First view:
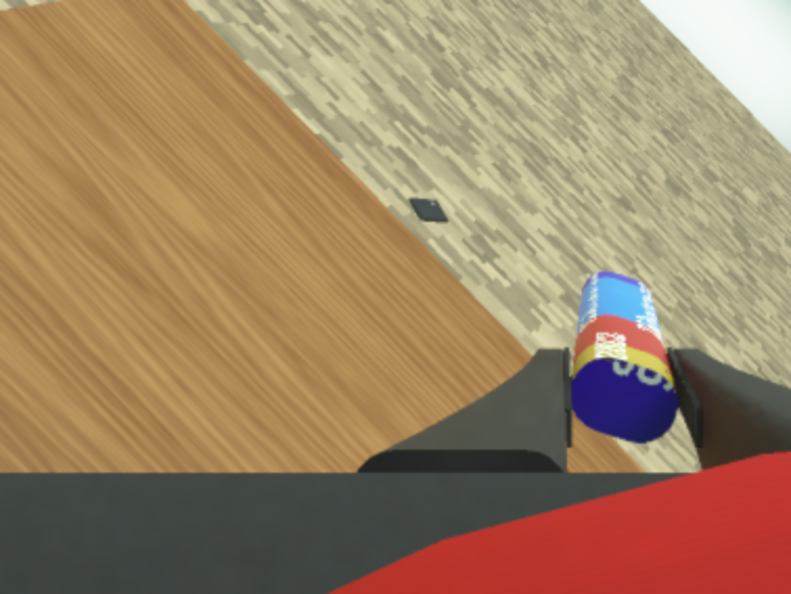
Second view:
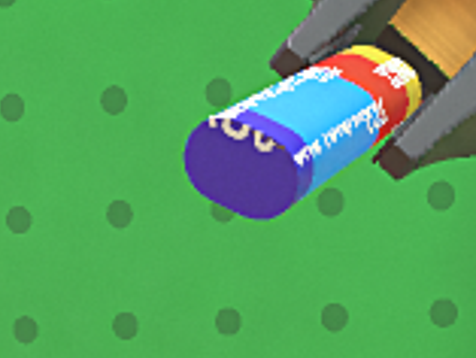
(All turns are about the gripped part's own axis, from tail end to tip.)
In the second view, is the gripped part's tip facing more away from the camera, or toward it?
toward
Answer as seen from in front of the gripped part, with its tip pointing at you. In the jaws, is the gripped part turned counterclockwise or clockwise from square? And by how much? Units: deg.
17° counterclockwise
